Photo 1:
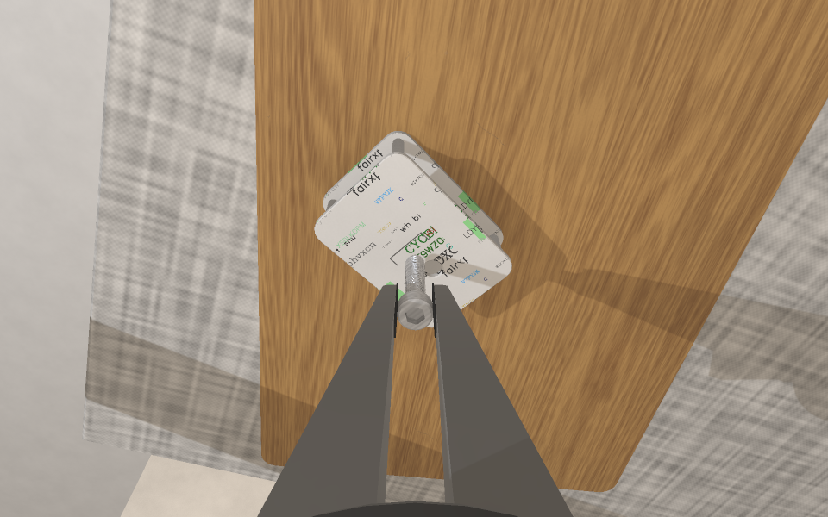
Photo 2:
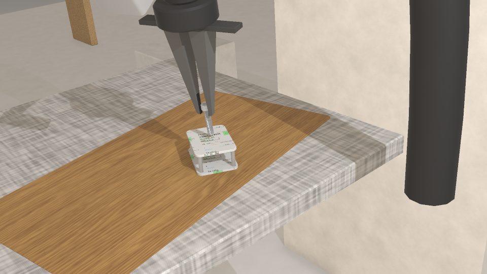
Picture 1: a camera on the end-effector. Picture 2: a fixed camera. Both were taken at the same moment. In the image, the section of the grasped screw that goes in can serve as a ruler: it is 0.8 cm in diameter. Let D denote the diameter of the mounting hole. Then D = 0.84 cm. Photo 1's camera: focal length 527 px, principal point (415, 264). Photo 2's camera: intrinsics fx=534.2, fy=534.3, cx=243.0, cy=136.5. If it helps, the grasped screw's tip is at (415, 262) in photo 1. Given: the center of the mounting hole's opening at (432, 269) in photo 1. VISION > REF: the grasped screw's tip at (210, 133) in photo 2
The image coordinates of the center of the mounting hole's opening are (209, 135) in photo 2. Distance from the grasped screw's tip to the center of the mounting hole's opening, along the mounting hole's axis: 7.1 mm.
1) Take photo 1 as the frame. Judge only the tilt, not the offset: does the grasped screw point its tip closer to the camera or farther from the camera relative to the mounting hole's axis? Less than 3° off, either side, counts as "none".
Farther

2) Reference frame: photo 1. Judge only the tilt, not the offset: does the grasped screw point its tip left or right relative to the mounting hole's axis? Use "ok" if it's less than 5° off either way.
ok

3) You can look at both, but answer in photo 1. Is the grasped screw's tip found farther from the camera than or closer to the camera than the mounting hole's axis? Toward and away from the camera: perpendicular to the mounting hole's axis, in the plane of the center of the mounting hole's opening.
Closer

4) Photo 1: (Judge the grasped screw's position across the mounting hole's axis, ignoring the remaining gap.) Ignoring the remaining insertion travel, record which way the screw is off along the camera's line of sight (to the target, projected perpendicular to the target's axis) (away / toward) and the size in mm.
Toward, 8.1 mm

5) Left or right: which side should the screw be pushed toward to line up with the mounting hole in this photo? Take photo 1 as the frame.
right
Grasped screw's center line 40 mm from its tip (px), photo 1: (415, 310)
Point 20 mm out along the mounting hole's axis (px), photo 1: (434, 295)
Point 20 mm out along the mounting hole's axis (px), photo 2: (208, 121)
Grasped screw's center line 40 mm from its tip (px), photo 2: (205, 106)
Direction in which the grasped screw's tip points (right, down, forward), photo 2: [0.12, 0.83, 0.55]
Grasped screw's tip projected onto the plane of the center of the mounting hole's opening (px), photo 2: (211, 138)
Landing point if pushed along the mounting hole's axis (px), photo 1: (415, 254)

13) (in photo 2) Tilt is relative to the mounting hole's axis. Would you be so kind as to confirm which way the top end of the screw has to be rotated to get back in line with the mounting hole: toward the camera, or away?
Away

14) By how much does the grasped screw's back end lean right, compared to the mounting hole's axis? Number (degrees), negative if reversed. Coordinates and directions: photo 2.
-4

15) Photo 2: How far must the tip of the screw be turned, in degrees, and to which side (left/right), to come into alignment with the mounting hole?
4 degrees, left
